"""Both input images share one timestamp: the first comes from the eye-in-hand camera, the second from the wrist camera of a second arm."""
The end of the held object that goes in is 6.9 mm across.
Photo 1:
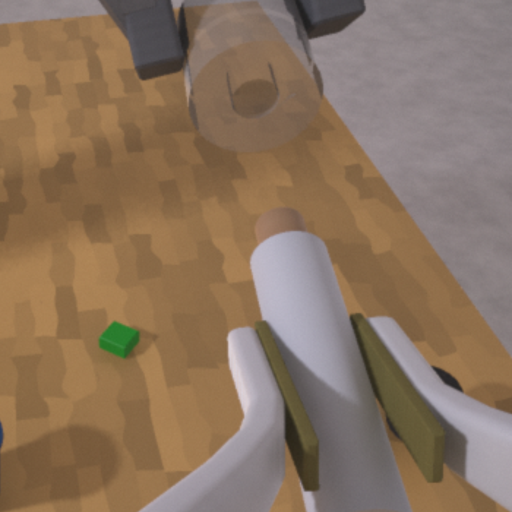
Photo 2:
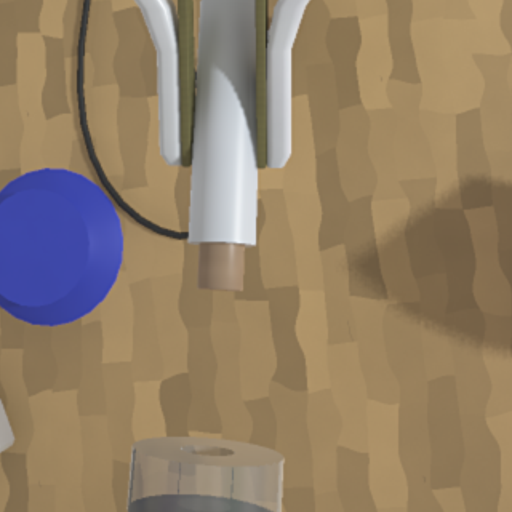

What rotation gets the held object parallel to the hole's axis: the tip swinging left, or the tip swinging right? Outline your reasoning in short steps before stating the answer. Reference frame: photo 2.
Tip at (220, 290)
30 mm back along its center line: (227, 96)
If it were straight, that would be at (233, 96)
The difference has a component of 5.2 px left
At about 6.28 px/mm, that's 5.2 / 6.28 = 0.8 mm
Its tail end leans asin(0.8 / 30) = 2° that way, so its tip points right
So: left
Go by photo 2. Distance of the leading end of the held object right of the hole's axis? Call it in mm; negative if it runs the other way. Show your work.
Tip at (220, 290), hole at (207, 450)
Gap along the axis ≈ 21.3 mm
Pushed straight in, it lands at (209, 442)
Its miss has a component of 1.4 px right
Scale that way ≈ 7.17 px/mm
Offset = 1.4 / 7.17 = 0.2 mm
So: 0.2
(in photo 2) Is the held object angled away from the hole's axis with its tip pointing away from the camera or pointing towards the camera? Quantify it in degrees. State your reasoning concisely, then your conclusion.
Tip at (220, 290)
30 mm back along its center line: (227, 96)
If it were straight, that would be at (233, 96)
The difference has a component of 0.4 px away from the camera
At about 1.51 px/mm, that's 0.4 / 1.51 = 0.3 mm
Its tail end leans asin(0.3 / 30) = 1° that way, so its tip points towards the camera
So: 1° towards
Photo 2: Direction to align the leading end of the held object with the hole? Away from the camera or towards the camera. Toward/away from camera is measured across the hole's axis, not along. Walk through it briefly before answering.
Photo 2: tip at (220, 290), hole at (207, 450)
Photo 1: tip at (279, 224), hole at (255, 99)
Let g be the gap along the axis, d the offset away from photo 2's camera, and s the offset to the right in photo 2
s ≈ 0.2 mm
In photo 2 it looks 22.1 mm out along the axis: 0.99 g + 0.16 d = 22.1
In photo 1 it looks 17.7 mm out along the axis: 0.59 g + 0.8 d - 0.09 s = 17.7
Solving: g = 21.3 mm, d = 6.5 mm
So: towards
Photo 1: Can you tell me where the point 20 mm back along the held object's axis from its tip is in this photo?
(309, 335)
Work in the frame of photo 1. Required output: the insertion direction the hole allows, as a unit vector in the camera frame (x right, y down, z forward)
[0.00, -0.69, 0.72]
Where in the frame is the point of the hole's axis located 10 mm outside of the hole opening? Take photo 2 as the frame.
(213, 372)
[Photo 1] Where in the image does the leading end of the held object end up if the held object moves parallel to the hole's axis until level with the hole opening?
(257, 132)
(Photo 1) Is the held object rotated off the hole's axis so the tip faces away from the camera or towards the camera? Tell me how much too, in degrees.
1° towards
